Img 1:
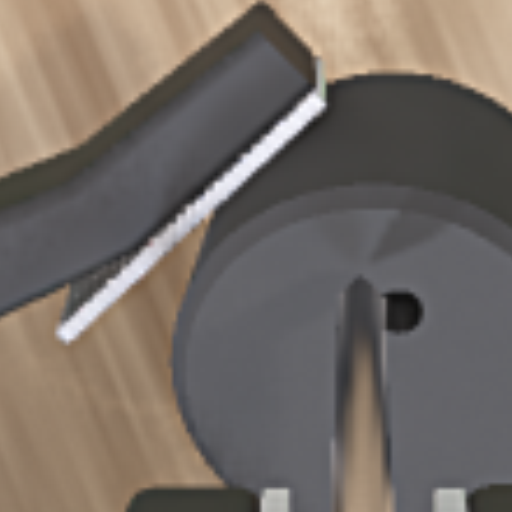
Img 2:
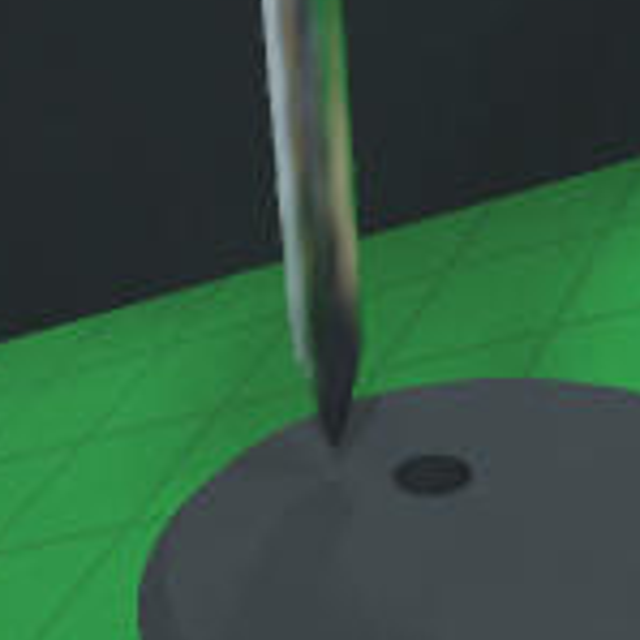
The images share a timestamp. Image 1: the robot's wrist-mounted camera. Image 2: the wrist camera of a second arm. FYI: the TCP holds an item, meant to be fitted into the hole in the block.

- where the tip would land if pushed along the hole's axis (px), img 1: [361, 269]
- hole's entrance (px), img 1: [398, 312]
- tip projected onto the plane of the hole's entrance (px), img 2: [337, 471]
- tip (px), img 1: [359, 278]

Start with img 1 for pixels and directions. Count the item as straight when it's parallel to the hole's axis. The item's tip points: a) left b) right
a
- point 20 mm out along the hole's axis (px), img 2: [421, 148]

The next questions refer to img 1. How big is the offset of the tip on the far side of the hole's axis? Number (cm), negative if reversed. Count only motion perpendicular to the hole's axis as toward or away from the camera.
-0.39

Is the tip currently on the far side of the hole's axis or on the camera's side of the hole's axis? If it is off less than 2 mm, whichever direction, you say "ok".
camera's side

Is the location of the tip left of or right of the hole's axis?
left
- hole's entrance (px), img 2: [431, 474]

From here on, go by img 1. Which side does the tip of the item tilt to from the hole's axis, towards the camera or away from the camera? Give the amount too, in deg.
away, 6°

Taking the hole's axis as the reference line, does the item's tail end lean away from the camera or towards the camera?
towards
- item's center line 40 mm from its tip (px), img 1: [362, 489]
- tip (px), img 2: [335, 444]
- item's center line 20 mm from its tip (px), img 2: [309, 98]
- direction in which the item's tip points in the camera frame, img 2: [0.02, 0.91, 0.41]
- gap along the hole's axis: 0.18 cm
